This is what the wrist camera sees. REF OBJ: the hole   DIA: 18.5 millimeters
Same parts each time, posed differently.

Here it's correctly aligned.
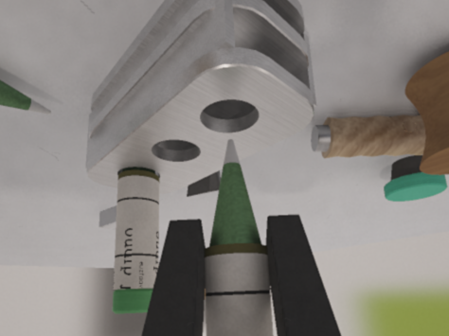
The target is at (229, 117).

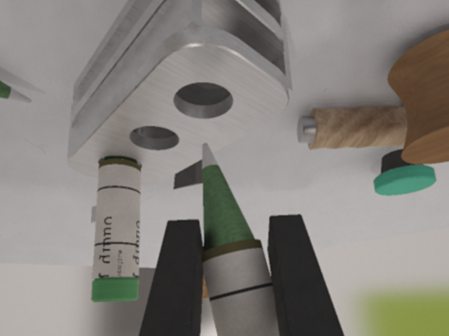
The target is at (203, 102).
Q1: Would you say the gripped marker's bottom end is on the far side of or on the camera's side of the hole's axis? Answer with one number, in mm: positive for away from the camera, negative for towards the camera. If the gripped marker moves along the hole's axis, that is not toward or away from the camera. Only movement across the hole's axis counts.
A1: 2

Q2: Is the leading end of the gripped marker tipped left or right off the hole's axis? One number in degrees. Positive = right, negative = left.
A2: -11

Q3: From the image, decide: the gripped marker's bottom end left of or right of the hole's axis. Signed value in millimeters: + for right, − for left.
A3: 0
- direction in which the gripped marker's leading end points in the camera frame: [-0.23, -0.94, 0.24]
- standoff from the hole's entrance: 13 mm

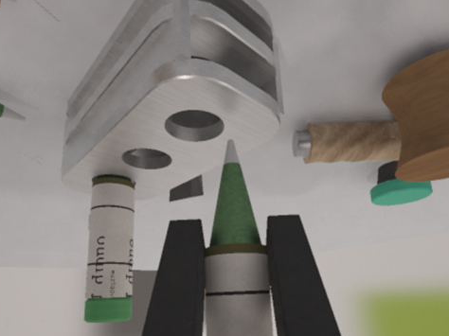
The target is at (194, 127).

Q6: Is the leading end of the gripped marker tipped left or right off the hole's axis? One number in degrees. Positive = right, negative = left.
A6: 0

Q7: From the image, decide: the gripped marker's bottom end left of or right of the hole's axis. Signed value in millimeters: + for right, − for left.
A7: 11
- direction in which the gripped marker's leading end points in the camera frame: [-0.04, -0.97, 0.23]
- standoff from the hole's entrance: 5 mm

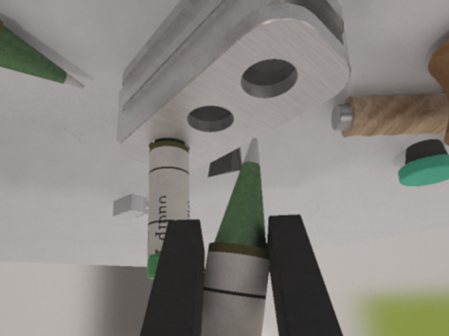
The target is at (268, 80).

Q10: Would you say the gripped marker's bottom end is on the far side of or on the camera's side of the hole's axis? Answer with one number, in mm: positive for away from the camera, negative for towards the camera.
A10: -3

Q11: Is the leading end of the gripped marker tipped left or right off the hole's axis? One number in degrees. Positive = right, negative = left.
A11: 11

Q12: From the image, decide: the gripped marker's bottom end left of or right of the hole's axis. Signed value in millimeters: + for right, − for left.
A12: -6
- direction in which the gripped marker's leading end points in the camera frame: [0.14, -0.97, 0.18]
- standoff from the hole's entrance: 22 mm
